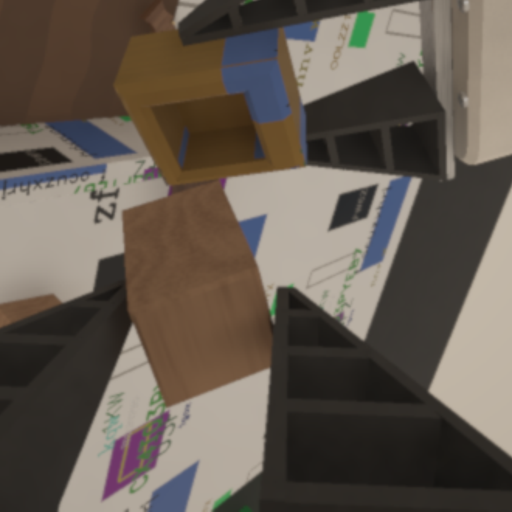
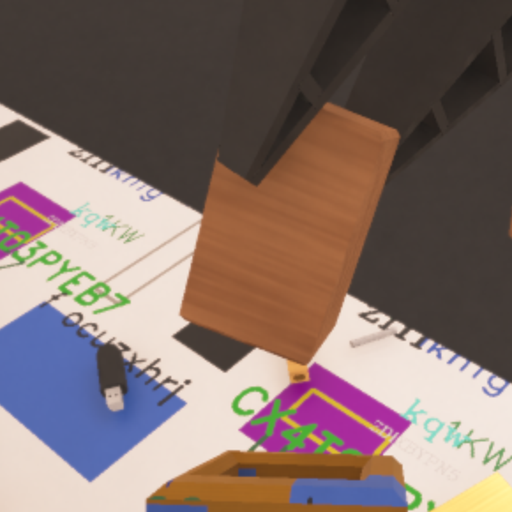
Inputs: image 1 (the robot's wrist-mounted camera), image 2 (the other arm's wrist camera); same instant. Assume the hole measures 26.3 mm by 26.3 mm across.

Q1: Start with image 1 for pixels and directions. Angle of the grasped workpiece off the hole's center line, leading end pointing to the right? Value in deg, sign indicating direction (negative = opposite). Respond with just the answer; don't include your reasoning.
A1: -12
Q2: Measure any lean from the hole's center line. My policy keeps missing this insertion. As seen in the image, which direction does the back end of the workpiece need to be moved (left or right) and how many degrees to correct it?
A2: Left, 12 degrees
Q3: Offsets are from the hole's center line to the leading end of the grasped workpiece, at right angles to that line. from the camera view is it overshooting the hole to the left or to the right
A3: to the left
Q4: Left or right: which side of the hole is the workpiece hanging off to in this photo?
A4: left
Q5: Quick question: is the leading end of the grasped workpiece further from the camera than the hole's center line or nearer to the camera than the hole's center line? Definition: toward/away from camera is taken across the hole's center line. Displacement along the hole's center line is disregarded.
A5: further
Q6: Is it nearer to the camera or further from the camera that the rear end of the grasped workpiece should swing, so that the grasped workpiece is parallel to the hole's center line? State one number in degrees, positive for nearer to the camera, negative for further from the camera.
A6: -26
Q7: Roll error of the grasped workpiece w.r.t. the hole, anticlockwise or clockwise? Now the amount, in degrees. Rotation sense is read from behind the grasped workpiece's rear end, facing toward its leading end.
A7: 3 deg clockwise
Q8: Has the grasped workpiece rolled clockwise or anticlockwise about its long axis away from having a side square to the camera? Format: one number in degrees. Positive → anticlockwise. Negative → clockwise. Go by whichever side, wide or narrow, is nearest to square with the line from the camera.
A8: 3
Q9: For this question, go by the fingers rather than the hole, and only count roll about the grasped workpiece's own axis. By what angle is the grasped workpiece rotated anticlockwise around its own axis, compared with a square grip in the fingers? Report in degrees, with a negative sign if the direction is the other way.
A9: 14
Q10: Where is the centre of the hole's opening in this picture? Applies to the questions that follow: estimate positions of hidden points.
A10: (209, 139)
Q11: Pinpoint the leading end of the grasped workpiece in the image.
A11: (184, 234)
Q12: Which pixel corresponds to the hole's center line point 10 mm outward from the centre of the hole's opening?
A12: (205, 164)
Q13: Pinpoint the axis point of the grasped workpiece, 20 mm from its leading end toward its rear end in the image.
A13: (195, 276)
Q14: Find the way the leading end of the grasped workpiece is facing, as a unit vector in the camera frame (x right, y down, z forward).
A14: [-0.30, -0.34, 0.89]
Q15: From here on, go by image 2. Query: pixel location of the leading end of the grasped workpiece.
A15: (263, 325)
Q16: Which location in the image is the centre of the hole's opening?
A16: (292, 464)
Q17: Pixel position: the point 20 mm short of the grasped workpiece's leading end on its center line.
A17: (291, 230)
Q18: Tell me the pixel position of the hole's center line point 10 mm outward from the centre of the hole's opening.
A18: (293, 412)
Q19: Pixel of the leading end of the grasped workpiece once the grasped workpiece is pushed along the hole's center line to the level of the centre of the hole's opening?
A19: (259, 458)
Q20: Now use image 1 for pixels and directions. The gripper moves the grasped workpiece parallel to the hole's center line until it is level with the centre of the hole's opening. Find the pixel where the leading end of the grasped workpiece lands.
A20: (197, 160)
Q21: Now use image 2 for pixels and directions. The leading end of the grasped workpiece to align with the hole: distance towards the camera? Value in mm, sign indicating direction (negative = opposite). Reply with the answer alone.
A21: 7.3
